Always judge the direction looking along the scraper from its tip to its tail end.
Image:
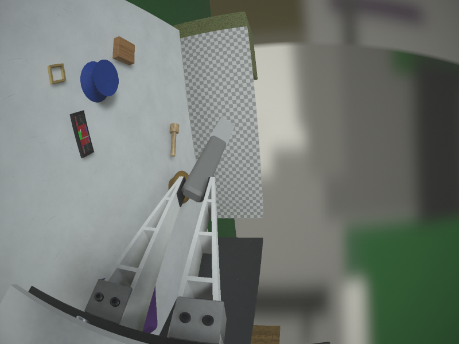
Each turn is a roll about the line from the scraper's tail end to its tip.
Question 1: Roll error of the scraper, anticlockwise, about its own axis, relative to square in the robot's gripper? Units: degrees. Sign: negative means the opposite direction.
+31

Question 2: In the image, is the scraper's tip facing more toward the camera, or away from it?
away

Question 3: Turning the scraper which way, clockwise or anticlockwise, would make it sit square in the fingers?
clockwise
